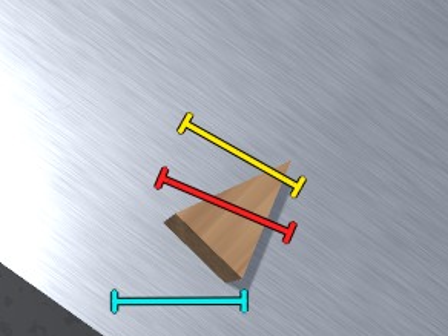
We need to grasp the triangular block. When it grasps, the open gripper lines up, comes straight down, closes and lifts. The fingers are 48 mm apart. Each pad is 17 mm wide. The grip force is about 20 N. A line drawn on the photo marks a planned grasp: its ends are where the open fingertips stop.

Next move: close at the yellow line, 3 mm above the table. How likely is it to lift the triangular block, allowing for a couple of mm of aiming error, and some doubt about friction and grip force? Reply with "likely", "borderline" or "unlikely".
likely
